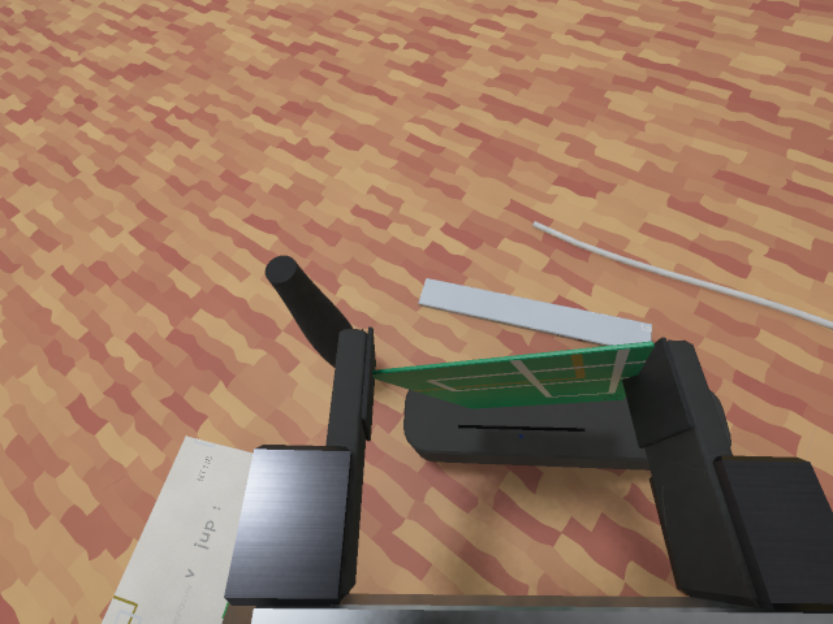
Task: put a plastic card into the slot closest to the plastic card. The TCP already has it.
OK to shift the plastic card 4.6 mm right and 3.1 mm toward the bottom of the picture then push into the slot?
Not yet. That move goes the wrong way. Swing the plastic card's top 16° right and 7° toward the top of the picture, pivoting on its tip. Twist it 2° clockwise, as seen from its top. Move the plastic card 4.6 mm left and 3.1 mm toward the bottom of the picture. Then push it straight in.
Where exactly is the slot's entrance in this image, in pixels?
[520, 428]
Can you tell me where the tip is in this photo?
[542, 403]
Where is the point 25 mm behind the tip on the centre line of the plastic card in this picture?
[533, 396]
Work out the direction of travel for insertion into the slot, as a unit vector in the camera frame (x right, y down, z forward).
[0.11, 0.43, 0.89]
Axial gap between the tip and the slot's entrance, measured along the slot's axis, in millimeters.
Unclear when looking along the axis: probably 28 to 48 mm. A side view would help.
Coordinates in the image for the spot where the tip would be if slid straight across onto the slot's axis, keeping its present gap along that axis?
[530, 412]
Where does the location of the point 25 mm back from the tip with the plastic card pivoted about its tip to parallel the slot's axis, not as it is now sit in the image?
[555, 385]
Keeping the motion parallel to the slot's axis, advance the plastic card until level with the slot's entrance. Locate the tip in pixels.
[530, 420]
